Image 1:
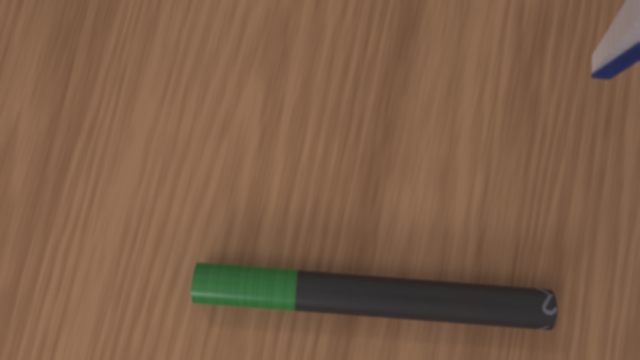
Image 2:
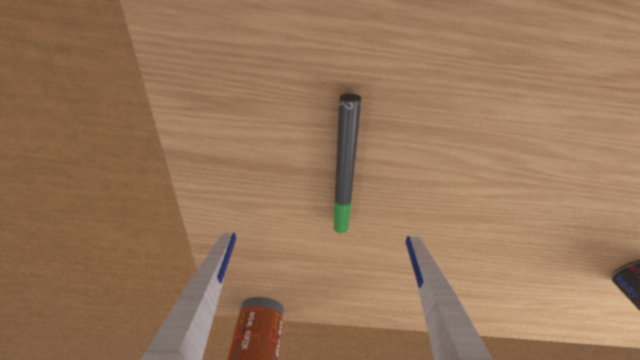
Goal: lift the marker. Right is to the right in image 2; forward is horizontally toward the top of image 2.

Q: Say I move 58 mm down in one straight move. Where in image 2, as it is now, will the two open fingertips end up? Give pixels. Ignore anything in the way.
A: (259, 165) and (384, 167)

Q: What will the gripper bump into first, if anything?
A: Nothing

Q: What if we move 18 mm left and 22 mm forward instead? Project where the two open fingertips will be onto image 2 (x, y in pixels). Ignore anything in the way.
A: (184, 200) and (374, 204)

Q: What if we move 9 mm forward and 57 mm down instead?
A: (257, 154) and (386, 157)
